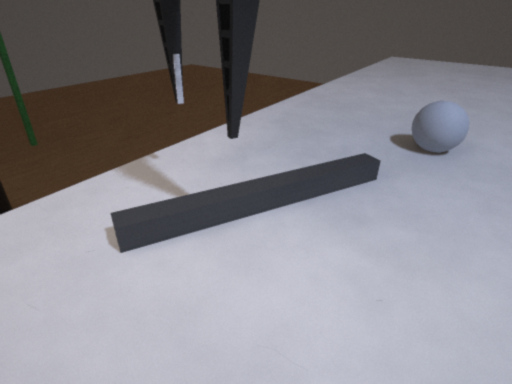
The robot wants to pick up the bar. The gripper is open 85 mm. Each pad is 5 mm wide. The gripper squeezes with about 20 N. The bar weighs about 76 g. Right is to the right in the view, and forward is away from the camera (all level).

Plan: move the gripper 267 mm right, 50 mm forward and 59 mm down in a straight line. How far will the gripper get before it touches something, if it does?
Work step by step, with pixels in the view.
Path of the gripper's tip: (202, 117) to (494, 167)
Height above the table: 67 mm to 9 mm
After 255 mm, a finger hits the ball at (432, 131).
Answer: About 255 mm
